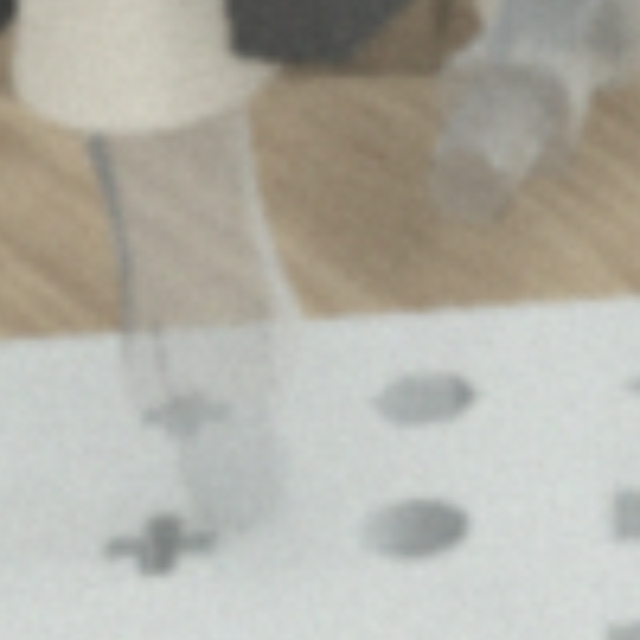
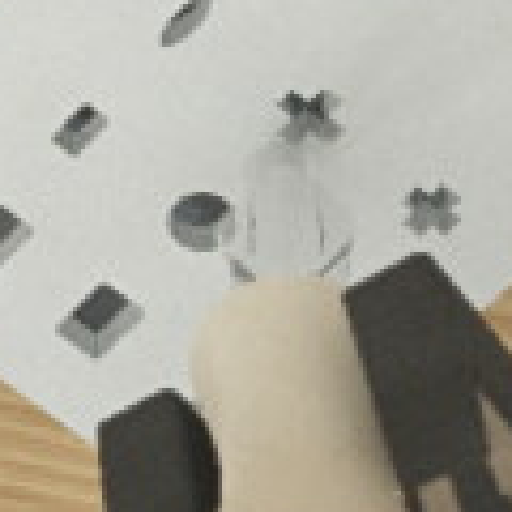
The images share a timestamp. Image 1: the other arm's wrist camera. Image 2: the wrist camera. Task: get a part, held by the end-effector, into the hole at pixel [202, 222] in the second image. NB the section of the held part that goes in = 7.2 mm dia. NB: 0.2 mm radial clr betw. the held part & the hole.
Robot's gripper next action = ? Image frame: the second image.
Tilt the part's back end 3° right and 6° farther from the camera, pivoting on its tip. Move the part 9.1 mm left and 6.9 mm farther from the camera. Then slide it straight in.
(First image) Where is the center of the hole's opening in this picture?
(414, 529)
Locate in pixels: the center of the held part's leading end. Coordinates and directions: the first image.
(241, 499)
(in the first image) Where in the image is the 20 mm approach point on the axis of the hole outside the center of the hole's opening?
(381, 265)
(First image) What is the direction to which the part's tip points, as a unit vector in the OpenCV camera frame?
[0.16, 0.87, 0.47]
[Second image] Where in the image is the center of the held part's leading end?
(280, 171)
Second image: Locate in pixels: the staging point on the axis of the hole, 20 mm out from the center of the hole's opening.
(217, 344)
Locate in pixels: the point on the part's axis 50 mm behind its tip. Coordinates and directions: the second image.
(309, 484)
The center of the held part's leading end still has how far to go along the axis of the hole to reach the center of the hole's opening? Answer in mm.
2.7 mm
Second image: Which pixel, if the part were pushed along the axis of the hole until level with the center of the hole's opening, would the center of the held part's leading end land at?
(277, 157)
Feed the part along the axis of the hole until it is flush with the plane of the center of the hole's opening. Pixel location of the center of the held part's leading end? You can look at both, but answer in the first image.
(246, 534)
